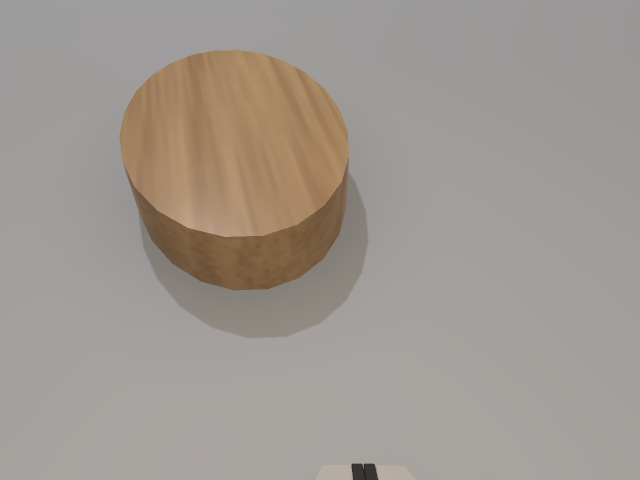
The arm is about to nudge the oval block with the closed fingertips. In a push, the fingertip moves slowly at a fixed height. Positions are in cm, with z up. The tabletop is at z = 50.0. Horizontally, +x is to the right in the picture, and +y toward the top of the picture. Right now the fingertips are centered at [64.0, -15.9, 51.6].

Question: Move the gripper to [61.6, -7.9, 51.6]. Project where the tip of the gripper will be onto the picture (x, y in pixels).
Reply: [277, 224]

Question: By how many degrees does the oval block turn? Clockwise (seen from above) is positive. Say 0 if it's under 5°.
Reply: 0
